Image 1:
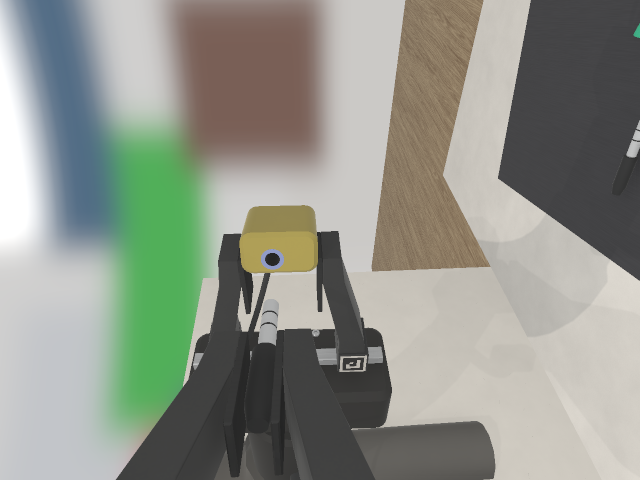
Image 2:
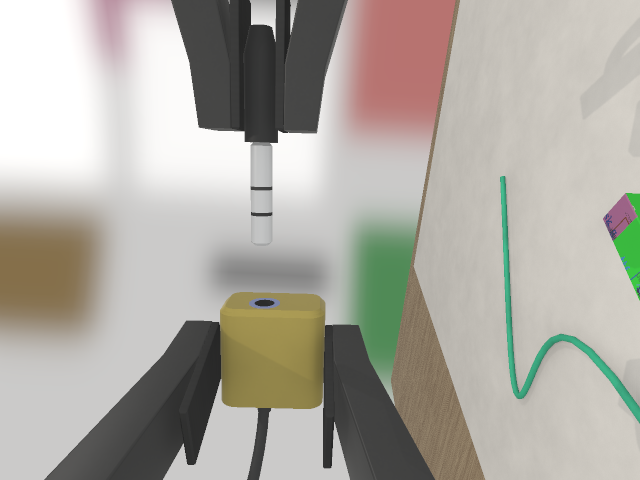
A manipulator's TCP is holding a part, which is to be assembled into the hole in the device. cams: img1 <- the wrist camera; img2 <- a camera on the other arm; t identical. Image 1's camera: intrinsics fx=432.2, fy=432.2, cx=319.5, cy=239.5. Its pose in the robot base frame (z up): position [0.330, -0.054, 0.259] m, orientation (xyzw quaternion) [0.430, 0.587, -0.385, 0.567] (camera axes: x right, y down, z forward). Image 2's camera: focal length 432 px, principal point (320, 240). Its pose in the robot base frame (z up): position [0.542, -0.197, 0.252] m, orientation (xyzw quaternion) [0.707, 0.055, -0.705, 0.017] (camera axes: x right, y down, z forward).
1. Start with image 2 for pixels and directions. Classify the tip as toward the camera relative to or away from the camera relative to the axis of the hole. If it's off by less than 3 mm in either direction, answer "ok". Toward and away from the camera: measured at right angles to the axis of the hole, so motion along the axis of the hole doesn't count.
Toward
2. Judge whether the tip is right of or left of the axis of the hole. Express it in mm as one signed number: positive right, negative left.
-0.9
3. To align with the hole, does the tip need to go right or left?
Right
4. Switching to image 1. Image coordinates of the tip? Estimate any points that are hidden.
(271, 304)
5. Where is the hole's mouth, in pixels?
(272, 259)
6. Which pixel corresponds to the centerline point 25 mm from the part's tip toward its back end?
(266, 343)
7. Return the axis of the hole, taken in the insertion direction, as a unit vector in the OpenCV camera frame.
[-0.04, -0.43, 0.90]
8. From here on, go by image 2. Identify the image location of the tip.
(261, 244)
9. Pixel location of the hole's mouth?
(264, 303)
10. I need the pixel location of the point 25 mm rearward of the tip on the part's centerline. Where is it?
(261, 160)
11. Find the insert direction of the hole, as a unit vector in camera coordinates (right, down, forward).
[-0.03, 0.98, 0.20]
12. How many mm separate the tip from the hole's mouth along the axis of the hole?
21.9 mm
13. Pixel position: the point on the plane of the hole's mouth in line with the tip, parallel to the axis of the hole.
(261, 313)
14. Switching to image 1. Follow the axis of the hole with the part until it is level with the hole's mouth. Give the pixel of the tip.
(274, 276)
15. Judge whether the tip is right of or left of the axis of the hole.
Right
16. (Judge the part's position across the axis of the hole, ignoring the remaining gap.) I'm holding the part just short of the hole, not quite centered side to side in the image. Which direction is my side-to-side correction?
Leftward.
